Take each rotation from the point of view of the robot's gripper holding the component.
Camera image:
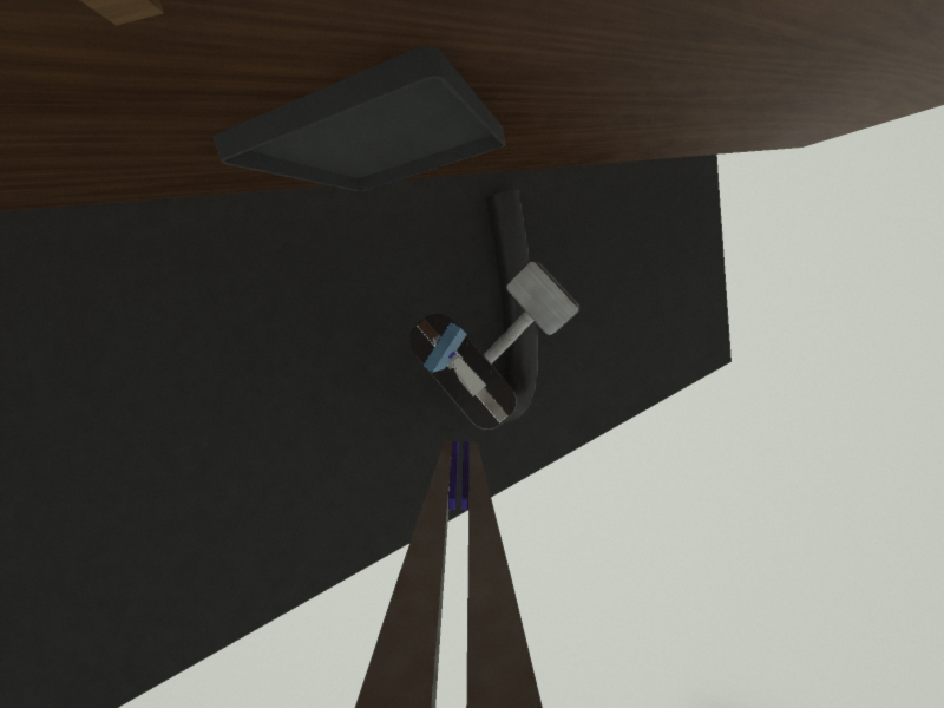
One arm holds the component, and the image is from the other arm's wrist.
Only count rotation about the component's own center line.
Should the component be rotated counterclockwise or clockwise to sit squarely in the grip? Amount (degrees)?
16.0° counterclockwise

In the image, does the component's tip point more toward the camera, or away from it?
toward
